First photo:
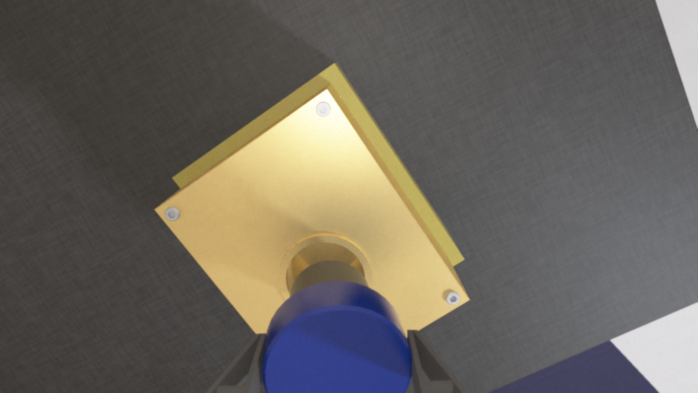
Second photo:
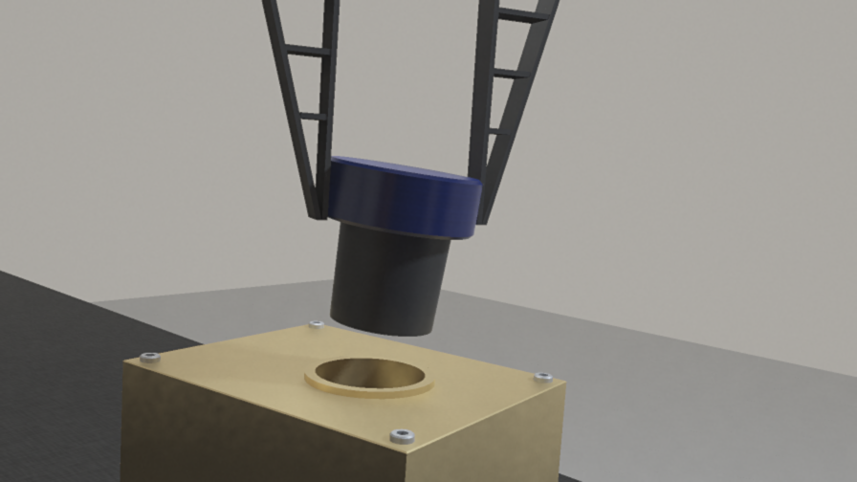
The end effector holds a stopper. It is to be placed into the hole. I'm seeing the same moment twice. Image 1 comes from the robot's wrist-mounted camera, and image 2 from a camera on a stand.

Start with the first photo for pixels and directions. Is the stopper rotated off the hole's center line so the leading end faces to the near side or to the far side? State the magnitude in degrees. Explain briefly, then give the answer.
Leading end at (330, 296)
30 mm back along its center line: (335, 342)
If it were straight, that would be at (327, 338)
The difference has a component of 3.7 px to the far side
At about 2.72 px/mm, that's 3.7 / 2.72 = 1.4 mm
Its rear end leans asin(1.4 / 30) = 3° that way, so its leading end points to the near side
Answer: 3° to the near side
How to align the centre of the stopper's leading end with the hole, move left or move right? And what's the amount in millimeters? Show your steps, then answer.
Leading end at (330, 296), hole at (325, 279)
Gap along the axis ≈ 15.3 mm
Pushed straight in, it lands at (331, 279)
Its miss has a component of 5.7 px right
Scale that way ≈ 2.41 px/mm
Offset = 5.7 / 2.41 = 2.4 mm
Answer: 2.4 mm left
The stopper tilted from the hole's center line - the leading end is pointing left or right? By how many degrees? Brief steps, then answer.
Leading end at (330, 296)
30 mm back along its center line: (335, 342)
If it were straight, that would be at (327, 338)
The difference has a component of 8.2 px right
At about 3.05 px/mm, that's 8.2 / 3.05 = 2.7 mm
Its rear end leans asin(2.7 / 30) = 5° that way, so its leading end points left
Answer: 5° left
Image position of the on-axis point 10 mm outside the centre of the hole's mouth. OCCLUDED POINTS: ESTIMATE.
(324, 290)
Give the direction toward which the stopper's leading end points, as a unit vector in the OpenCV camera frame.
[-0.09, -0.31, 0.95]
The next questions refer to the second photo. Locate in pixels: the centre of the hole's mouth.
(370, 372)
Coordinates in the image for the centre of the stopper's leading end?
(381, 321)
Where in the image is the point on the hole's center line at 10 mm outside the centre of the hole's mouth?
(372, 339)
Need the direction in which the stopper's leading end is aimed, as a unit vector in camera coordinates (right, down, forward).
[-0.16, 0.98, 0.12]
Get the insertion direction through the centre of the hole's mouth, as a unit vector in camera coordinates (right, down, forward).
[-0.07, 0.99, 0.11]
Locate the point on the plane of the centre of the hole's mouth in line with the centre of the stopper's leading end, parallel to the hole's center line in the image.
(378, 372)
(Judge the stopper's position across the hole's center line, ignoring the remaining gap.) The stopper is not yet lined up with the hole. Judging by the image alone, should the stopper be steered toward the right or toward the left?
Toward the left
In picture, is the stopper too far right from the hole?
Yes
